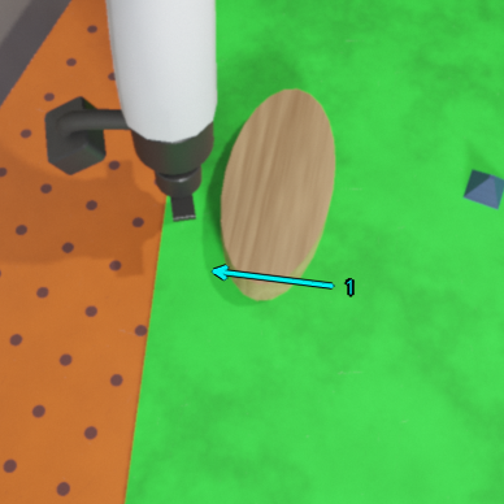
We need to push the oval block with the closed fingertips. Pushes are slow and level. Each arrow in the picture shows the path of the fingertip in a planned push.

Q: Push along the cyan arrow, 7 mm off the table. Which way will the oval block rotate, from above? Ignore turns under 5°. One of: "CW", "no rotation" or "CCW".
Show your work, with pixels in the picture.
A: The push goes from [331, 285] to [215, 271].
In the picture, it goes mostly left.
The center of mass is at [278, 190]. Projected to the push's height, it's at [277, 196].
The push's line passes below the center of mass.
Pushing left, below the center of mass, turns it clockwise.
Answer: CW
